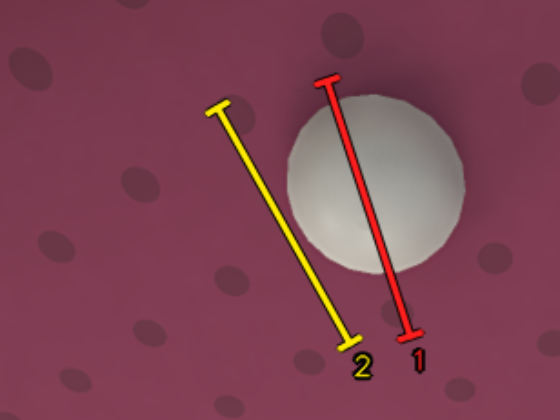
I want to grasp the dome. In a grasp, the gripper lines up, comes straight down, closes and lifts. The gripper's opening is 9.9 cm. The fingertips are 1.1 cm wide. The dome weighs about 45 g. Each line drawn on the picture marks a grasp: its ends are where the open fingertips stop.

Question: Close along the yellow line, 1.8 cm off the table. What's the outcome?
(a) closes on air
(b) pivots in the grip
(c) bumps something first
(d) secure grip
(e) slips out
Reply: a
